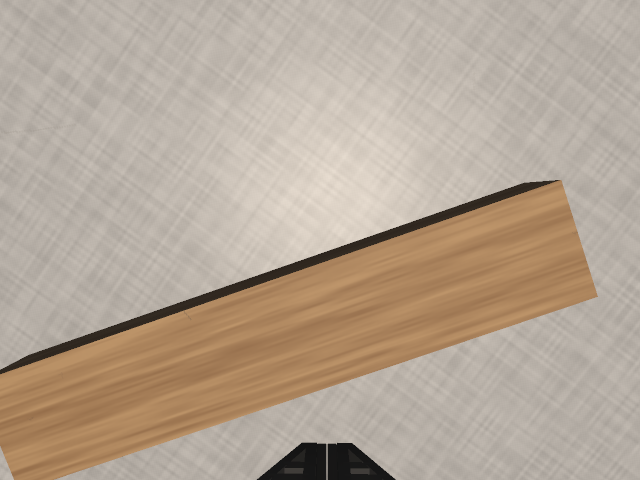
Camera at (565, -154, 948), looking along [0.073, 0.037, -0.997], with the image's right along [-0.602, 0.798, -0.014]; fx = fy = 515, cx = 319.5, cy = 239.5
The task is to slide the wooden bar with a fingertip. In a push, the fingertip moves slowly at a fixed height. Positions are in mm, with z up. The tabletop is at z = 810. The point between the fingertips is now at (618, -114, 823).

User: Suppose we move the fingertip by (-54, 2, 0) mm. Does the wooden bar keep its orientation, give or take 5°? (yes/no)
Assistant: no
